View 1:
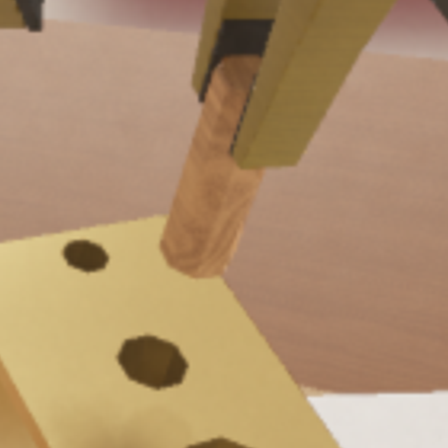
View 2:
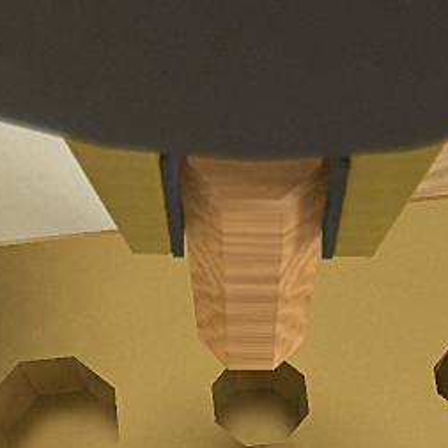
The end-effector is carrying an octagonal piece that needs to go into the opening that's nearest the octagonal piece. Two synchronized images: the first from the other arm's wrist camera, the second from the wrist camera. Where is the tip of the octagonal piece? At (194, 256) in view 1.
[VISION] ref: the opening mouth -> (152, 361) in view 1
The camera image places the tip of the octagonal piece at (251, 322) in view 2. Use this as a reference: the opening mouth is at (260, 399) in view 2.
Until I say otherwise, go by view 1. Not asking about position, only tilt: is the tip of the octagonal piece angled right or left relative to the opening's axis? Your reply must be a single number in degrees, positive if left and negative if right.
0.0
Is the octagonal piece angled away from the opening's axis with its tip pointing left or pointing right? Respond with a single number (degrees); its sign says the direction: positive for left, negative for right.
0.0
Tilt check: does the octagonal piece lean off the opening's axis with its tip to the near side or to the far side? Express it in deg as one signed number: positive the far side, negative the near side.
0.0
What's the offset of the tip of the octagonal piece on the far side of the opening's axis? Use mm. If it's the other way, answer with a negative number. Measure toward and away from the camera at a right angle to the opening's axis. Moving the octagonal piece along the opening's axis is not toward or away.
-1.3
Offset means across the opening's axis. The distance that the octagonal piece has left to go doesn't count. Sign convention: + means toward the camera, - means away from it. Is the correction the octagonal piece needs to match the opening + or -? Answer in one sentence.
The correction is -.
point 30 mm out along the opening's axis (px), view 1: (183, 270)
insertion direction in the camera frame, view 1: [-0.29, 0.67, 0.69]
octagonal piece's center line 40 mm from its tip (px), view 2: (253, 178)
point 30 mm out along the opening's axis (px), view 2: (263, 336)
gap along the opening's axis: 35.8 mm
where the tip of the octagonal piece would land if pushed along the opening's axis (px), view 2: (250, 400)
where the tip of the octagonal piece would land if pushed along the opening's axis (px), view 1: (156, 366)
